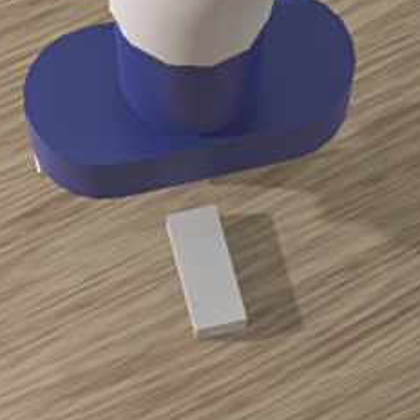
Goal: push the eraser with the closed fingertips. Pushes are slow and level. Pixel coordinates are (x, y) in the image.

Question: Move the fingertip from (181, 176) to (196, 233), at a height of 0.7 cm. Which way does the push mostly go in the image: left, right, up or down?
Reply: down

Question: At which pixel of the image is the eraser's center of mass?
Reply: (206, 271)

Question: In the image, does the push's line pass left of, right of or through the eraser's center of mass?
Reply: Through it

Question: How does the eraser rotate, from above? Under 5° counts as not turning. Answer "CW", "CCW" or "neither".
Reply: neither
